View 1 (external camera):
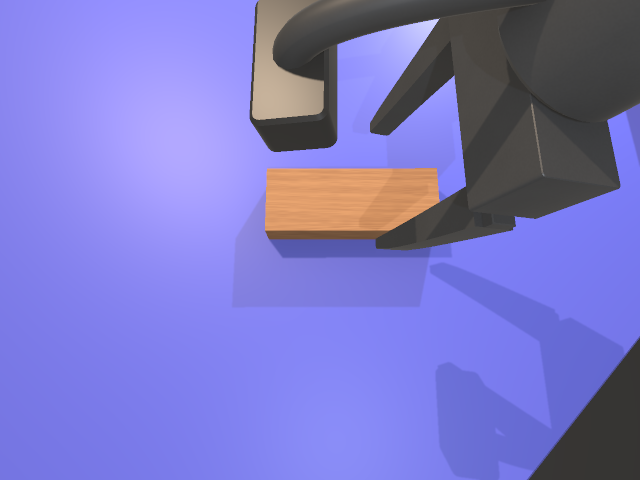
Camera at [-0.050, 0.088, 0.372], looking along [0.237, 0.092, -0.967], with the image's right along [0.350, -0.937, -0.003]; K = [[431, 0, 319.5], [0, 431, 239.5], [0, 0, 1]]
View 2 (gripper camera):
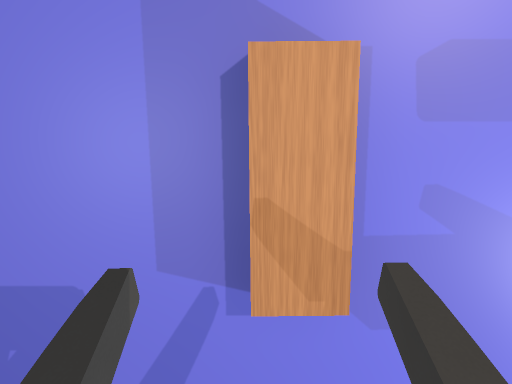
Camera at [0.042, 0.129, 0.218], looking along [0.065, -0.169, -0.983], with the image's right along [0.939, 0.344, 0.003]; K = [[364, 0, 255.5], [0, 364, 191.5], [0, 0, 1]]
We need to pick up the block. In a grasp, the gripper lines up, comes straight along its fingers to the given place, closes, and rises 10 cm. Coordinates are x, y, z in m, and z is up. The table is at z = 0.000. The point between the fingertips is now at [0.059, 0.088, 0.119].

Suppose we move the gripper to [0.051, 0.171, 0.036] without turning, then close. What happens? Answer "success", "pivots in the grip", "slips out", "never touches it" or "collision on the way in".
never touches it

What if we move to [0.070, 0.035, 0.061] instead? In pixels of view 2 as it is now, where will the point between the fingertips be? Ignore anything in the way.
[240, 334]

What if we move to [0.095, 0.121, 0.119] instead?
[418, 218]
